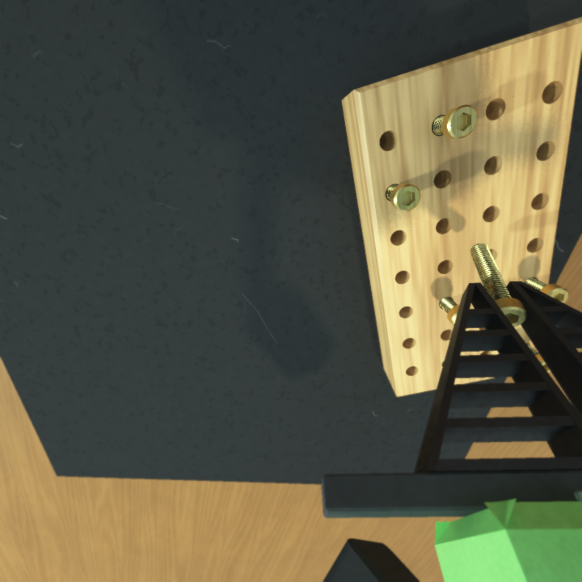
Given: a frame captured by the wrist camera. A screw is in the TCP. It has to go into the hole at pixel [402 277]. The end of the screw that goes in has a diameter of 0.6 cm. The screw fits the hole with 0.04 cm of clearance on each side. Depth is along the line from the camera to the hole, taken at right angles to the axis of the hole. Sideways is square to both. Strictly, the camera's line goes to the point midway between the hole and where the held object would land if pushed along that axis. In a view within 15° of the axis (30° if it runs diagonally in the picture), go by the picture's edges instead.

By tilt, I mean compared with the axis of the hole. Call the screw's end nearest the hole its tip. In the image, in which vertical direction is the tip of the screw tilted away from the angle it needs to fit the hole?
Up
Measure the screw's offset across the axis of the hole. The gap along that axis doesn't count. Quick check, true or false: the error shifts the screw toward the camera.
False
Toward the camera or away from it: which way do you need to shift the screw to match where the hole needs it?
Toward
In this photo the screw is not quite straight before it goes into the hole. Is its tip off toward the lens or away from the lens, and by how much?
Away from the lens, 3°
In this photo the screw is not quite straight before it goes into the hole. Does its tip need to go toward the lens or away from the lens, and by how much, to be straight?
Toward the lens, 3°
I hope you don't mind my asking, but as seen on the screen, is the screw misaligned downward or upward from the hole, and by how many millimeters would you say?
Upward, 26.7 mm
